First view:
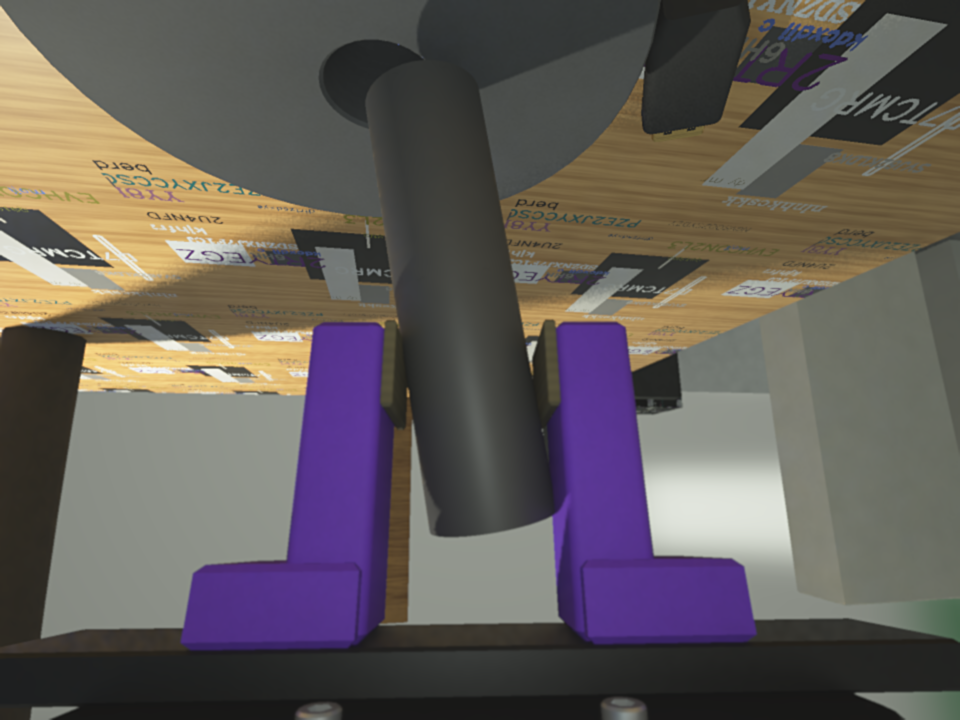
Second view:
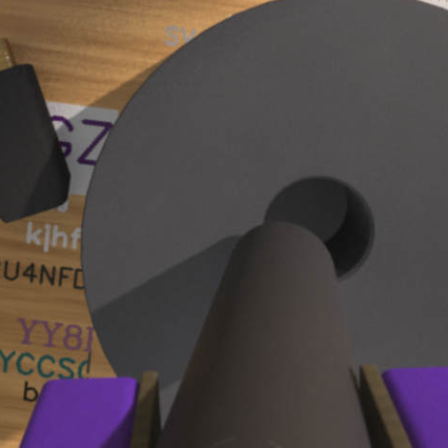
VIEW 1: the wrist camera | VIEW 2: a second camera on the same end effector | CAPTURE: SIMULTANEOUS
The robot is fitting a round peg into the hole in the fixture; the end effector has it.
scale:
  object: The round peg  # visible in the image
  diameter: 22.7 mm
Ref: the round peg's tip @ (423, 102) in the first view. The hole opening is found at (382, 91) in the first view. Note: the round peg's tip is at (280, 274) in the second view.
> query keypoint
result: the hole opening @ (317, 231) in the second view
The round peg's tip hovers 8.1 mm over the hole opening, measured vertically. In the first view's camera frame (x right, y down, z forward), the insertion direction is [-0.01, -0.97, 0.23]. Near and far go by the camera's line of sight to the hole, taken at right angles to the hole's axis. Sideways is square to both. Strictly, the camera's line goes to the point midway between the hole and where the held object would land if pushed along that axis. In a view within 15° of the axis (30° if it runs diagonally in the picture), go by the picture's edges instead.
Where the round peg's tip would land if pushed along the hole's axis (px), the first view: (424, 68)
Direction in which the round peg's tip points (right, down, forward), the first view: [-0.17, -0.98, 0.14]
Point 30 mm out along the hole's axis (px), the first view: (377, 218)
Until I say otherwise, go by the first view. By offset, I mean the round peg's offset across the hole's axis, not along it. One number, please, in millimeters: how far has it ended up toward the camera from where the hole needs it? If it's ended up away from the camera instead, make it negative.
+7.6 mm
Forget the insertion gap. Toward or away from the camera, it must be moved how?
Away from the camera
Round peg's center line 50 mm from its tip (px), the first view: (464, 346)
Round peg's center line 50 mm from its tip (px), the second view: (268, 415)
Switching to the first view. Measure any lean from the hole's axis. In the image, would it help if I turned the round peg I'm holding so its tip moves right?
Yes
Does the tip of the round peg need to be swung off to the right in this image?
Yes.
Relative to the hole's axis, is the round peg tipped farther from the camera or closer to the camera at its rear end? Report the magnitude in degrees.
Farther, 3°
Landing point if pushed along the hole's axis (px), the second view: (276, 259)
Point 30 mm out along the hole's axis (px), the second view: (352, 292)
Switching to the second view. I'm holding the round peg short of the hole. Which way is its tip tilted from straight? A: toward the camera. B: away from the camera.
B
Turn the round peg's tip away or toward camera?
toward
